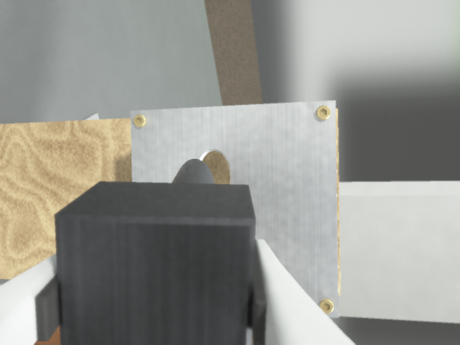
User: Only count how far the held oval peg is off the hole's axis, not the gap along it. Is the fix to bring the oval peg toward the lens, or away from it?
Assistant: Away from the lens, 4.3 mm.
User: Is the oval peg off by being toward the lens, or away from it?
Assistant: Toward the lens, 4.3 mm.
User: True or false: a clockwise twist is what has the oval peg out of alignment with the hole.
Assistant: True
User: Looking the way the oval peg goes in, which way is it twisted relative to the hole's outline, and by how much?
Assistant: Clockwise, 4°
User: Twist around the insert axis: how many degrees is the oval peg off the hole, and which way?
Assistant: 4°, clockwise
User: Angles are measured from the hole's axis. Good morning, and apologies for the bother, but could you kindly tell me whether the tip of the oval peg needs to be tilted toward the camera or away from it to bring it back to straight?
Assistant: Toward
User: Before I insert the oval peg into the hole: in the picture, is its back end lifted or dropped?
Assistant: Dropped
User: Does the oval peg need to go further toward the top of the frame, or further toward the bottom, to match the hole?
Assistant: Further toward the top
